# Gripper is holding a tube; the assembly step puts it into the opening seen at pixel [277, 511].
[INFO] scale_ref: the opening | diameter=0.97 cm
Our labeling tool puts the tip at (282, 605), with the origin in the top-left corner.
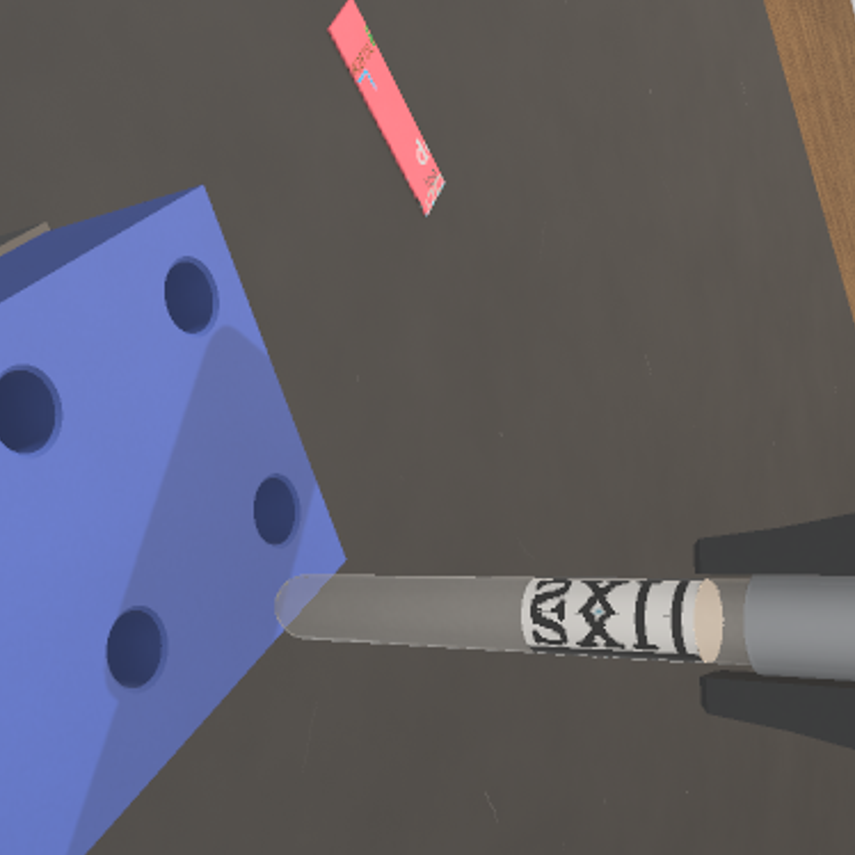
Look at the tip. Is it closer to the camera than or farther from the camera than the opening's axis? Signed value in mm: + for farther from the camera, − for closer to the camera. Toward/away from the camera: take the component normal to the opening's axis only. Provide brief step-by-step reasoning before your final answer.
Tip at (282, 605), opening at (277, 511)
Gap along the axis ≈ 8.5 mm
Pushed straight in, it lands at (233, 604)
Its miss has a component of 44.9 px closer to the camera
Scale that way ≈ 4.52 px/mm
Offset = 44.9 / 4.52 = 9.9 mm
Answer: -9.9
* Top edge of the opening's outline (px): (277, 477)
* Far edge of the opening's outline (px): (298, 512)
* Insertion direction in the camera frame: [-0.73, 0.05, 0.68]
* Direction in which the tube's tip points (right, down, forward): [-0.73, 0.05, 0.68]
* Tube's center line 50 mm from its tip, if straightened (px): (668, 619)
